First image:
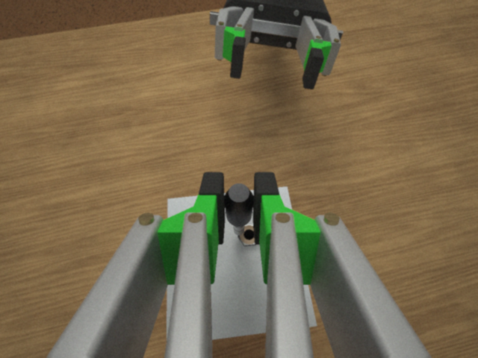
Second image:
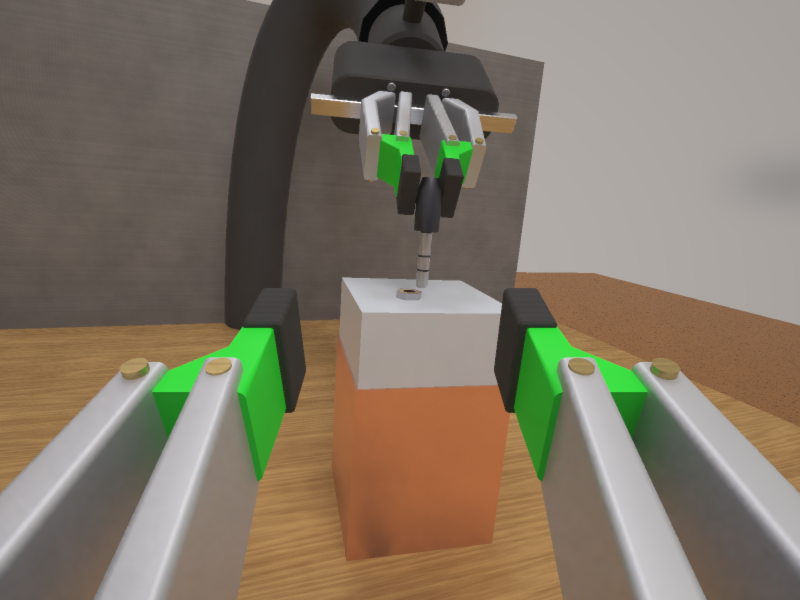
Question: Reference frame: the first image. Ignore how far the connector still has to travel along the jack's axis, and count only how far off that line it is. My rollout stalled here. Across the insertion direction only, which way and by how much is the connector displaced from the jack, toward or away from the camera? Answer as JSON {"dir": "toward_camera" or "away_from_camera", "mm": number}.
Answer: {"dir": "away_from_camera", "mm": 1.2}
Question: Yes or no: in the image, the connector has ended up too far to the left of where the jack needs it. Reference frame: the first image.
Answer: Yes
